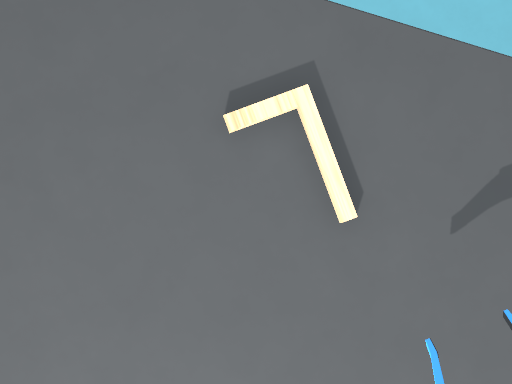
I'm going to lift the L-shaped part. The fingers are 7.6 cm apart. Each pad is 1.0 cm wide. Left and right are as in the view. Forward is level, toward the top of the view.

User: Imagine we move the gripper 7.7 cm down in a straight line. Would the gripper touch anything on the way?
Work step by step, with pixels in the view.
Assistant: Path of the gripper's tip: [466, 327] to [447, 317]
Height above the table: 7.2 cm to -0.5 cm
After 7.0 cm, a finger hits the table at [483, 308].
Answer: Yes.
